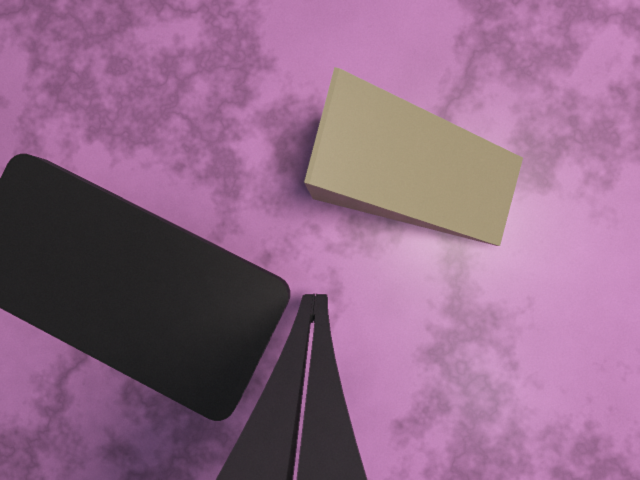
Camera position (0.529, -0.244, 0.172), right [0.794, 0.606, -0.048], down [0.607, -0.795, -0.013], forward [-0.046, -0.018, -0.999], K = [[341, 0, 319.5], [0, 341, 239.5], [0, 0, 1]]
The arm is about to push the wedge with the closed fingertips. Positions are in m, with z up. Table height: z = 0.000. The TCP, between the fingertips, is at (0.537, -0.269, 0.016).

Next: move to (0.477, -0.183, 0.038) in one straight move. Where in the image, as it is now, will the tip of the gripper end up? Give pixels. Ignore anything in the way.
(323, 44)

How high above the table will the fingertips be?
0.038 m

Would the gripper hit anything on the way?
Yes.

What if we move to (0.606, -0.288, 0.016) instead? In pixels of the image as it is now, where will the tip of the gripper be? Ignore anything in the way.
(411, 424)

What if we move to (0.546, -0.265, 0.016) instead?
(337, 304)

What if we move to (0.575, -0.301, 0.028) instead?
(339, 418)

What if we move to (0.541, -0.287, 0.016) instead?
(298, 334)
